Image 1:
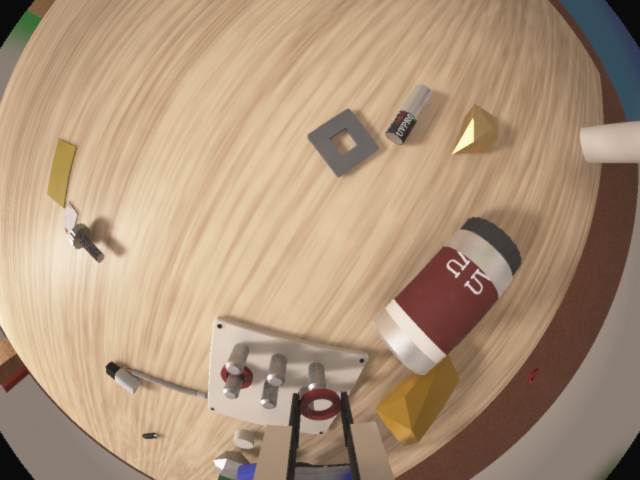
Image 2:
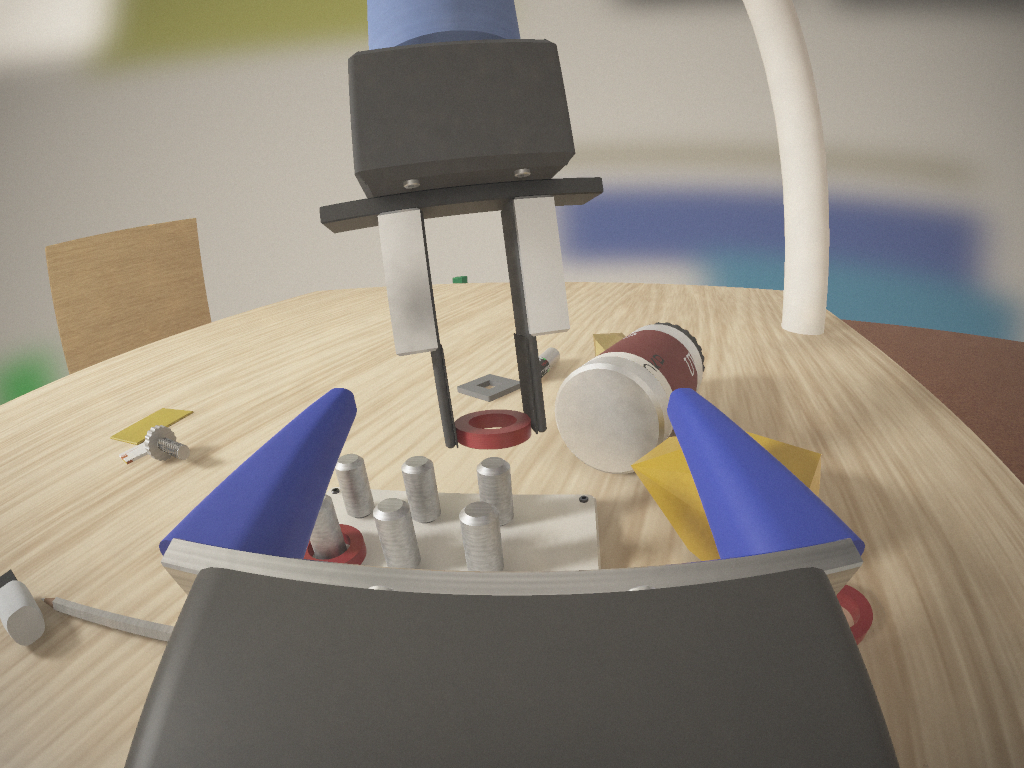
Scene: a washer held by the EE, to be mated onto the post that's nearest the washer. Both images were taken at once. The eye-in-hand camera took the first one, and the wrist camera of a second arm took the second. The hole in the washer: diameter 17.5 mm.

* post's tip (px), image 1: (317, 390)
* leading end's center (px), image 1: (319, 402)
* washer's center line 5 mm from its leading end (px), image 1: (320, 407)
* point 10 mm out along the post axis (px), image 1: (318, 400)
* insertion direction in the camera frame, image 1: [-0.06, -0.18, 0.98]
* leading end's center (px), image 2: (493, 435)
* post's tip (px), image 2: (492, 462)
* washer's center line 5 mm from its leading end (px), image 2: (492, 422)
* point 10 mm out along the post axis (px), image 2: (490, 438)
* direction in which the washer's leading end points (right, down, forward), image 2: [0.04, 0.97, 0.24]
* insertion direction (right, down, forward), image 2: [0.06, 0.94, 0.34]
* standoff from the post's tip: 12 mm
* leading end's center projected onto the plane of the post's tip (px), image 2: (496, 463)
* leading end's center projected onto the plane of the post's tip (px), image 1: (319, 390)

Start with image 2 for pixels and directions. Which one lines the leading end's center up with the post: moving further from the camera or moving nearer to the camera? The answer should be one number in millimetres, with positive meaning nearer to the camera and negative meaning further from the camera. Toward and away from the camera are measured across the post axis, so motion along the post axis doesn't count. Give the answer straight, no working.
-1

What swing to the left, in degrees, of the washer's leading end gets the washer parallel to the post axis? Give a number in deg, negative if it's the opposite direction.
-1.5

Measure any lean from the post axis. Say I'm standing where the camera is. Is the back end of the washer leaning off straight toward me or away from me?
Away

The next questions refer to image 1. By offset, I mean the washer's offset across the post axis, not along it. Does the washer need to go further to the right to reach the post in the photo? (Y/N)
N
